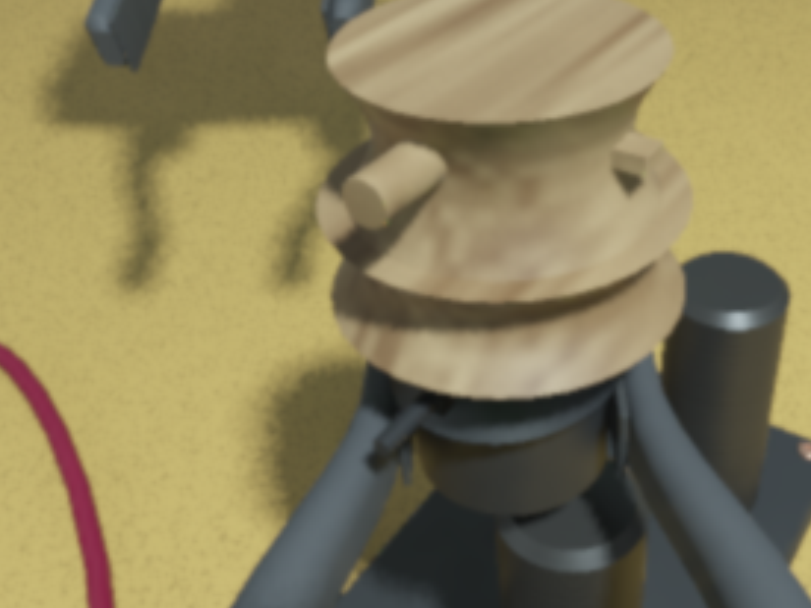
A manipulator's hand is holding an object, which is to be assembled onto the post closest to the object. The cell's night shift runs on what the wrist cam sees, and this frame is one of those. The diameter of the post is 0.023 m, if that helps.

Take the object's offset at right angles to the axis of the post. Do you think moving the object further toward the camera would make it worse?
No

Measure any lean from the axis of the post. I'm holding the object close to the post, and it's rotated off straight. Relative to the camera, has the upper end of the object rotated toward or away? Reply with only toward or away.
away

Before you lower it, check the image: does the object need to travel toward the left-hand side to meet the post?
No

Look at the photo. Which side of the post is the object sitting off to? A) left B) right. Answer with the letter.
A
